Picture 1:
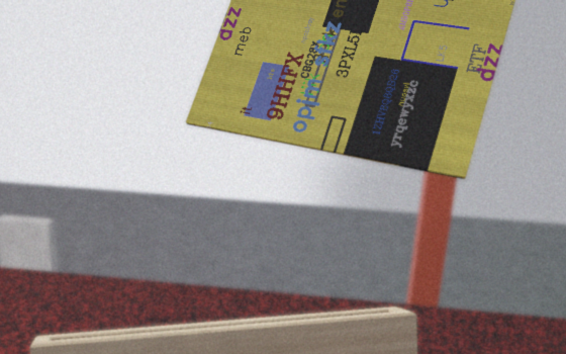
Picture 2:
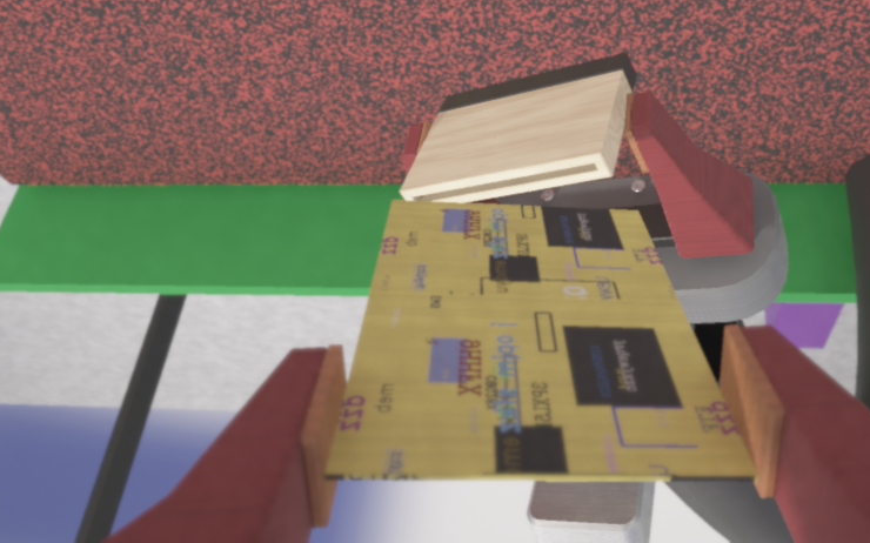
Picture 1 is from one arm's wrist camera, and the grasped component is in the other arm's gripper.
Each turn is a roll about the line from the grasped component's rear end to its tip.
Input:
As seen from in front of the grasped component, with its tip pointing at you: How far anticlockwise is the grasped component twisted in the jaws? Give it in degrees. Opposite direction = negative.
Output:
5
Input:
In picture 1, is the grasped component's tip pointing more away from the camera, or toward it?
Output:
toward
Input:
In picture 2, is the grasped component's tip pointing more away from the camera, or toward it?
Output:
away
